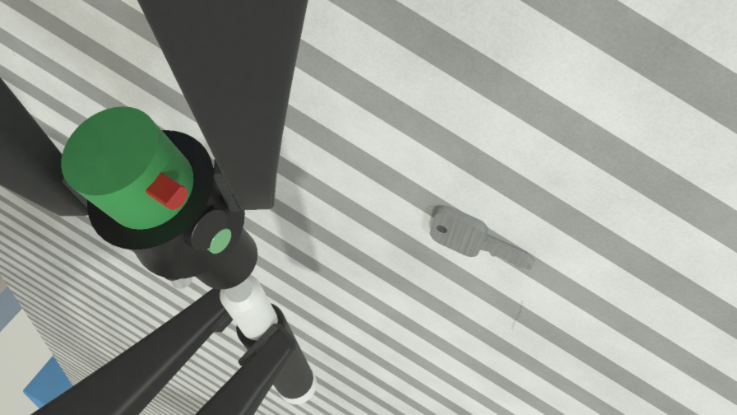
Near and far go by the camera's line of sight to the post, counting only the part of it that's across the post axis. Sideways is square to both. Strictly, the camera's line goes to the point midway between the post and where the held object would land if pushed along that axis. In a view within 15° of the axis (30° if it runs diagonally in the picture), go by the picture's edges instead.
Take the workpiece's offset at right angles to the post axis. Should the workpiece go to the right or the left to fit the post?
It should go to the left.

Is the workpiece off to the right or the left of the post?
It's off to the right.

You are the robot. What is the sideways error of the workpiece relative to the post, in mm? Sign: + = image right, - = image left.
+1.4 mm

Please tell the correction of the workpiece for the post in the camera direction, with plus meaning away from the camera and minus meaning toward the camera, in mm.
-2.4 mm

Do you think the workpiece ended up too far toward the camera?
No

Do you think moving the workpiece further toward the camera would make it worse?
No

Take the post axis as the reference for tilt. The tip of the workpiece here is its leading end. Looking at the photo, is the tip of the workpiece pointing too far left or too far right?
It's pointing too far right.

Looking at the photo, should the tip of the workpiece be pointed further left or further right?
It should be pointed further left.

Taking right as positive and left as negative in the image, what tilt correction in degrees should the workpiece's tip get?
-8°
